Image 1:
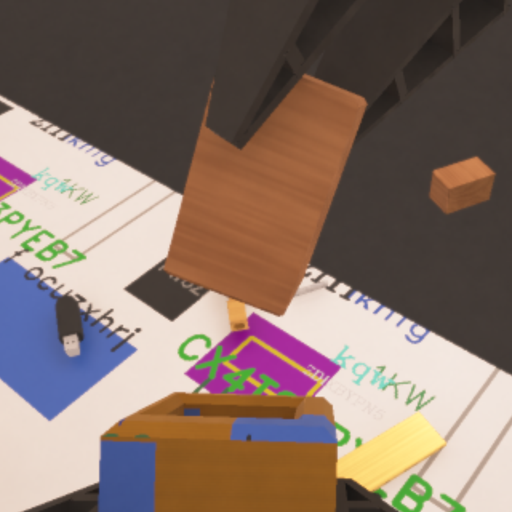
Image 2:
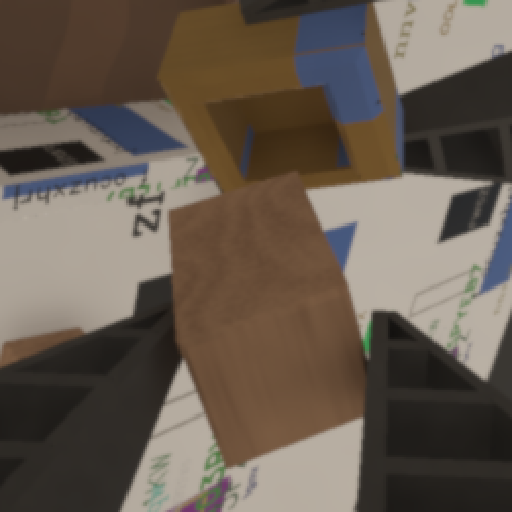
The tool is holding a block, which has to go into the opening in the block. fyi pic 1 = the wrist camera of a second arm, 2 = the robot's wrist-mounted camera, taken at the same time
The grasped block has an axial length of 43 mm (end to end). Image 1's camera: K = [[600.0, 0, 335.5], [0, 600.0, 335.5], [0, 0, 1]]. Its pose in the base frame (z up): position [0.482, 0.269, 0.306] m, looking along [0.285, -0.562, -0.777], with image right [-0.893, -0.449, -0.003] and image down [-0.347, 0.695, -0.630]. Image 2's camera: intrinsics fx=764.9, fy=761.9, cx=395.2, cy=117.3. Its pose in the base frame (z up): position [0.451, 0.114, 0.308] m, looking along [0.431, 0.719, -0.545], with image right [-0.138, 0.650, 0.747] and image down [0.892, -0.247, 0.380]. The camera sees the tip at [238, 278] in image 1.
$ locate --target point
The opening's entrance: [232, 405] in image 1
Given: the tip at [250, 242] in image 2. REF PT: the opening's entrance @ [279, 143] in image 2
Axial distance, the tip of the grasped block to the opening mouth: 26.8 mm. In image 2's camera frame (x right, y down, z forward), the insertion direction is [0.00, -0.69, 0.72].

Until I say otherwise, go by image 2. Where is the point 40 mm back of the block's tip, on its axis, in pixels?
[283, 370]
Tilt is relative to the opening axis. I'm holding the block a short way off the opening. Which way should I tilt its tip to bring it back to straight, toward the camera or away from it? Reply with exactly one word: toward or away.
toward
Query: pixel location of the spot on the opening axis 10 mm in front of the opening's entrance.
[274, 176]
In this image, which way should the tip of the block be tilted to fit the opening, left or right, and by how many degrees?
Right, 12 degrees
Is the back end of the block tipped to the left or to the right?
right
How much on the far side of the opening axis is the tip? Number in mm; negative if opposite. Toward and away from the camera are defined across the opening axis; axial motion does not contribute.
1.1
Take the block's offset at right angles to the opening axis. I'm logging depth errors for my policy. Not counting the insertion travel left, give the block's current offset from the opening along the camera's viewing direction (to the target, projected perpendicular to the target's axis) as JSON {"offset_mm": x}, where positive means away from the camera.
{"offset_mm": 1.1}
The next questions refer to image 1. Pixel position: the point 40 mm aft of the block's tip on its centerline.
[298, 90]
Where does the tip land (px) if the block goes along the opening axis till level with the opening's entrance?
[234, 403]
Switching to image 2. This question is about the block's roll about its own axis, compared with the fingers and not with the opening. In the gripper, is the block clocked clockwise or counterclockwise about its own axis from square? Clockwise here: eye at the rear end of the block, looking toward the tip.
Counterclockwise
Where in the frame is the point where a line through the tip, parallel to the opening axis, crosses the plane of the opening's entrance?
[267, 144]
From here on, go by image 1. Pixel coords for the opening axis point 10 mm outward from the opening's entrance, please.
[234, 357]
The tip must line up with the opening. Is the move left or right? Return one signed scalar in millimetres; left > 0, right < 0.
0.4
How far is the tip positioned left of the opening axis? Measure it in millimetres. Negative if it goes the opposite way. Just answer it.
-0.4
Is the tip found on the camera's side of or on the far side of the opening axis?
Far side
